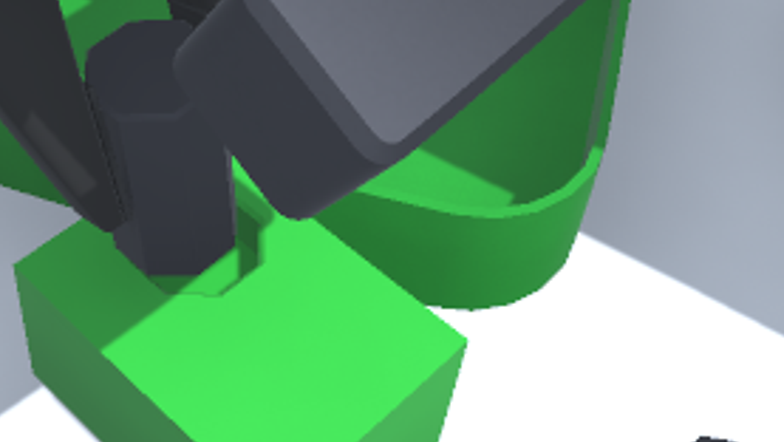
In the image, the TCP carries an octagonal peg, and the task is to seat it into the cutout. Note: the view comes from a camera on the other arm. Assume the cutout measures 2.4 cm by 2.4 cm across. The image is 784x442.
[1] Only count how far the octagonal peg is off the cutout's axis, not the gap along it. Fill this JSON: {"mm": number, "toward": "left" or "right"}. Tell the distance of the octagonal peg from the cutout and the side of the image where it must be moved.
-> {"mm": 3.8, "toward": "right"}
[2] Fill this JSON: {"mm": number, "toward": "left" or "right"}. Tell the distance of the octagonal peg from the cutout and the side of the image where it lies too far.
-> {"mm": 3.8, "toward": "left"}
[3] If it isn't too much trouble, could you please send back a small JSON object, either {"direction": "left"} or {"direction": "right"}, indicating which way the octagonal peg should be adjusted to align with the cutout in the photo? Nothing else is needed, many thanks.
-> {"direction": "right"}
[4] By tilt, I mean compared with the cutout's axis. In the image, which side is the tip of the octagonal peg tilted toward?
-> Right
